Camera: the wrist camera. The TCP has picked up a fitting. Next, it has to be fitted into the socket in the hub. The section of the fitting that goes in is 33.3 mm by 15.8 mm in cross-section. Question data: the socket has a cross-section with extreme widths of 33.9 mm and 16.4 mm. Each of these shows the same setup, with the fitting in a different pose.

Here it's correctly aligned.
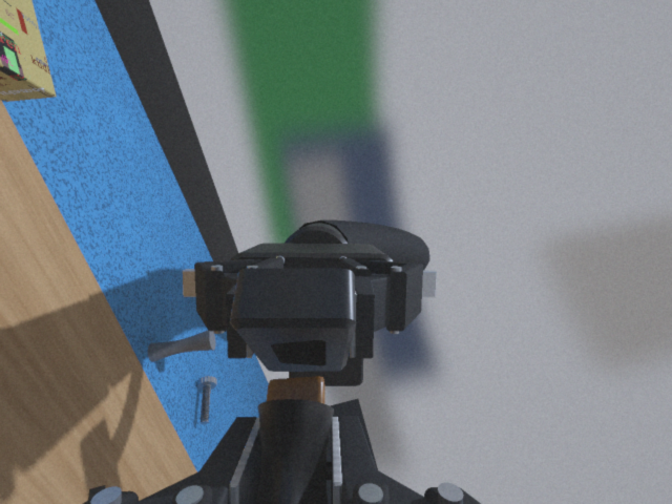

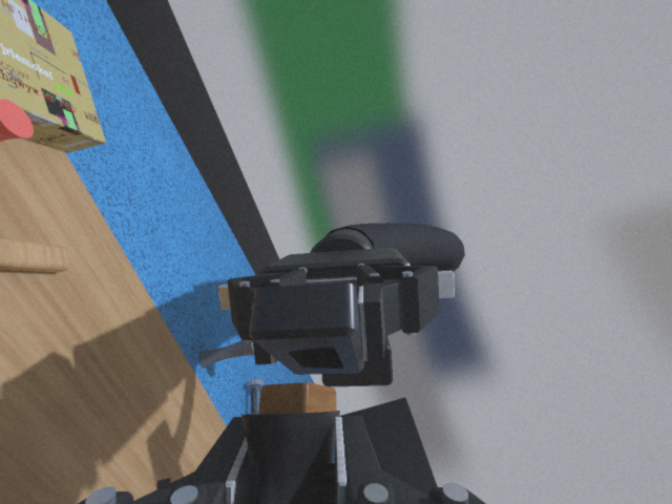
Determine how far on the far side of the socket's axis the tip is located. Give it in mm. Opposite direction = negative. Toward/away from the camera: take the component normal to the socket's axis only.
-14.1
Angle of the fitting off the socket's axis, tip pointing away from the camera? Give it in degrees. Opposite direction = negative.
-5
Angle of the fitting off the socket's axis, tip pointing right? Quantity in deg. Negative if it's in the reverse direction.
-1
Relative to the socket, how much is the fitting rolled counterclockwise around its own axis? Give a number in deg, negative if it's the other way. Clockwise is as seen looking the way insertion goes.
6
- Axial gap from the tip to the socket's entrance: 11.1 mm

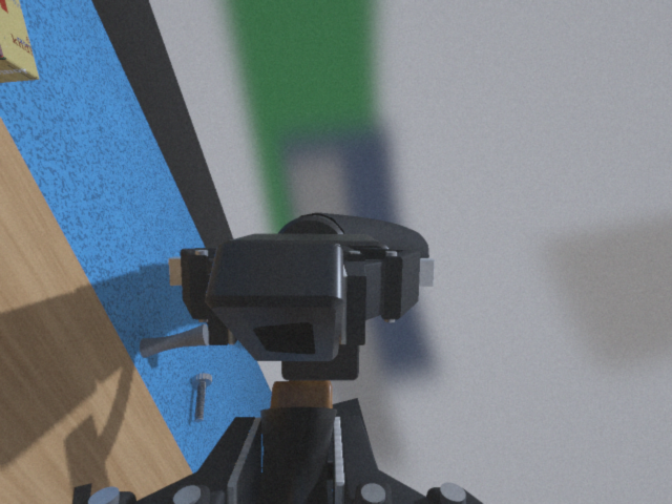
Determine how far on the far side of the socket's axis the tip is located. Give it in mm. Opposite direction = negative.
8.3
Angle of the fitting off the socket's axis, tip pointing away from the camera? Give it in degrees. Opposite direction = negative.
-3
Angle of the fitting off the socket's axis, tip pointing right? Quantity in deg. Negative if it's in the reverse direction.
0
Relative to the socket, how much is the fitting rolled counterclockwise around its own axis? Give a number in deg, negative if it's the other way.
-9
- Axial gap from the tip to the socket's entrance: 11.4 mm

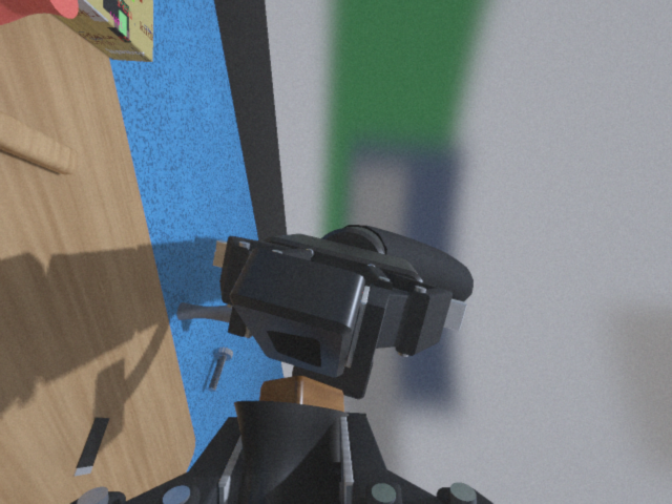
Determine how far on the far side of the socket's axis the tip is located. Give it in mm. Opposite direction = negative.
3.0
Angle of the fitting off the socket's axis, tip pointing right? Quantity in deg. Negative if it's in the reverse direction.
-16
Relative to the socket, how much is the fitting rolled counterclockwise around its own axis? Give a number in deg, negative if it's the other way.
23
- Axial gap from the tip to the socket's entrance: 9.2 mm

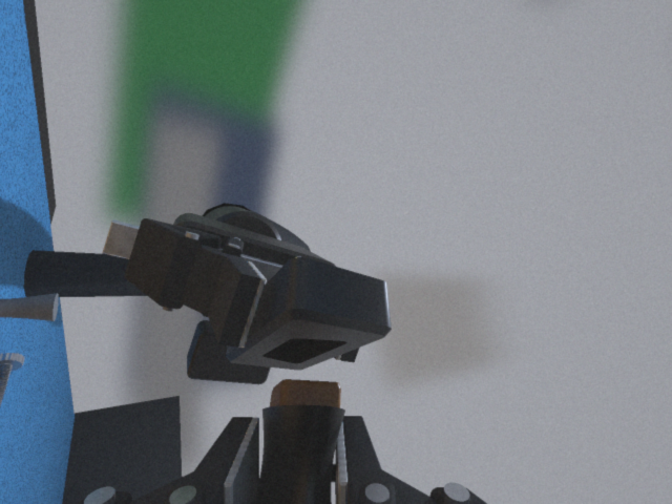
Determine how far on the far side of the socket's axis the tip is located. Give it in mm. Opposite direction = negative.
1.5
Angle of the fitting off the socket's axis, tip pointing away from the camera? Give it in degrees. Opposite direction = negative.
-2
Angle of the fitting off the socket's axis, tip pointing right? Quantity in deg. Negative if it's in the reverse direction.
3
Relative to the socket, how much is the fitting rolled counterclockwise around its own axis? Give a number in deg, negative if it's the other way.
15
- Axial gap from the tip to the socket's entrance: 10.1 mm

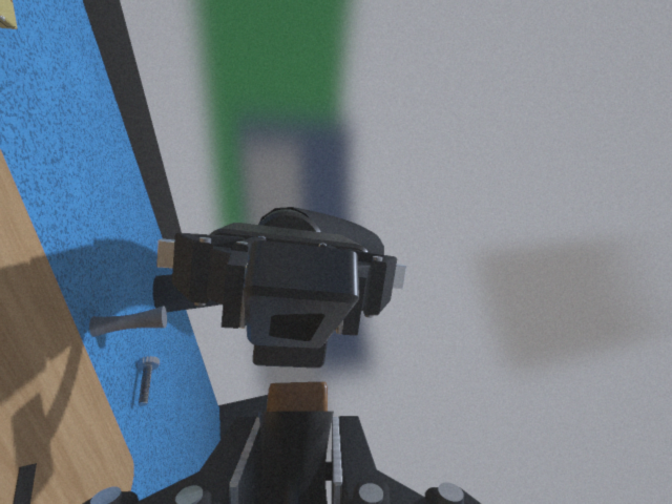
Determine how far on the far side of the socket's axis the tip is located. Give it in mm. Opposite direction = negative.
-4.0
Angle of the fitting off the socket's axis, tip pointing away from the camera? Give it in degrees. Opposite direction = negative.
-3
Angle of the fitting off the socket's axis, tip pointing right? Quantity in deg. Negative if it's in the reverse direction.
-1
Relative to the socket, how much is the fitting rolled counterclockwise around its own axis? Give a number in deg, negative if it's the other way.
6
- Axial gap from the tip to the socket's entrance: 19.1 mm

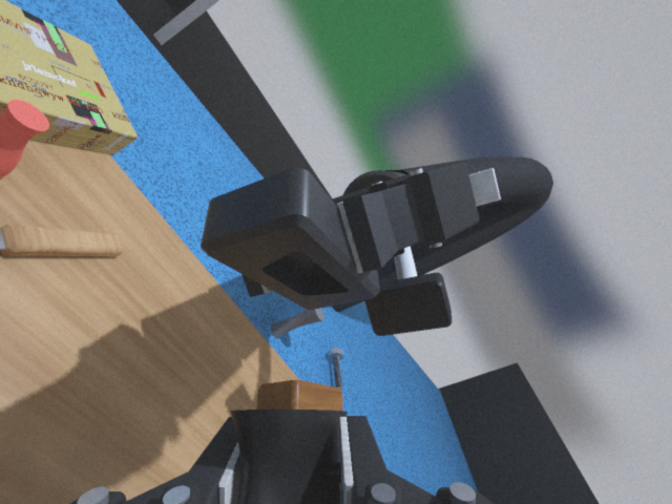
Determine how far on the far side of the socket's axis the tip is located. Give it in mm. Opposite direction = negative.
13.8
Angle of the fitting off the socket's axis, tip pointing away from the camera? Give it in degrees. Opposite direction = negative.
0
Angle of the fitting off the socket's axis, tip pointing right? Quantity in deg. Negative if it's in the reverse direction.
0
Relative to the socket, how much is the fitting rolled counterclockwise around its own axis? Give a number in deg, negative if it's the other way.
-3
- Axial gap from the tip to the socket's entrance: 29.6 mm

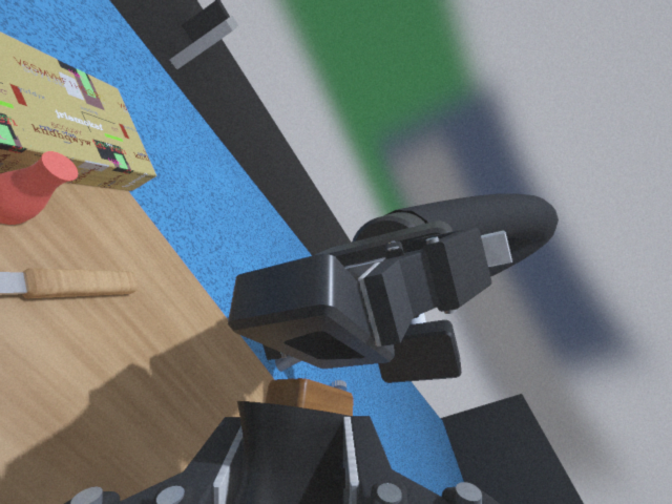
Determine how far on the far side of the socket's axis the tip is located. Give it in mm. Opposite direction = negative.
2.3
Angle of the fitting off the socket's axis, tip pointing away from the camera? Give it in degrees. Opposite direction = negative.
-3
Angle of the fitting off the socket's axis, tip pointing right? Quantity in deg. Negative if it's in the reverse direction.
5
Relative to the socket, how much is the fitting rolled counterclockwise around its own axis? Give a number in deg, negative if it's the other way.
1
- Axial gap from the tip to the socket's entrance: 10.8 mm
